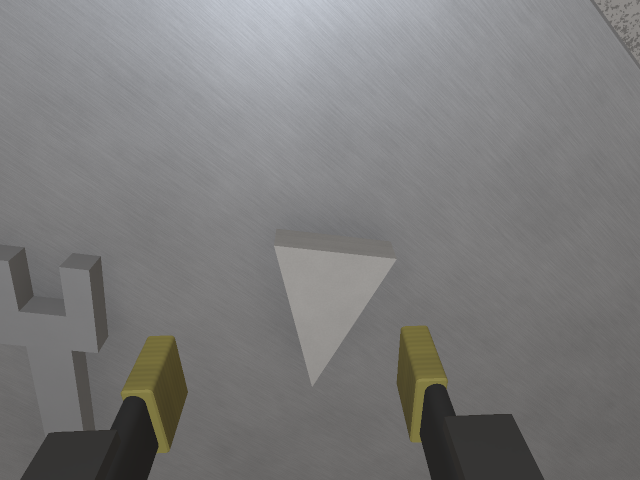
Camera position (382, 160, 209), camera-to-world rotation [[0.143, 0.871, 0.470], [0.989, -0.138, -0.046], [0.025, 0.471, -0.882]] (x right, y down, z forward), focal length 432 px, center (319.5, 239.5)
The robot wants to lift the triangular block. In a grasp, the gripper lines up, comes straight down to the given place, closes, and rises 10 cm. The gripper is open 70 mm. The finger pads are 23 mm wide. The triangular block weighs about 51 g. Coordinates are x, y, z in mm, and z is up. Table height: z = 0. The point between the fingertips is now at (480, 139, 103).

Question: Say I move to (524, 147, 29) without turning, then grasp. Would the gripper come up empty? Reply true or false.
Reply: true

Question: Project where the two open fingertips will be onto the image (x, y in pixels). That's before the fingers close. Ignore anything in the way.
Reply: (259, 319) and (392, 314)

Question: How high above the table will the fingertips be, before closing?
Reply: 29 mm

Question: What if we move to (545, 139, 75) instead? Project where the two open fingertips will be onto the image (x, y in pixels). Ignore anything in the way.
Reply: (240, 424) and (395, 418)

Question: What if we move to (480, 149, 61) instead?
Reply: (233, 286) and (404, 279)

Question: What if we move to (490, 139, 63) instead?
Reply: (213, 309) and (381, 303)
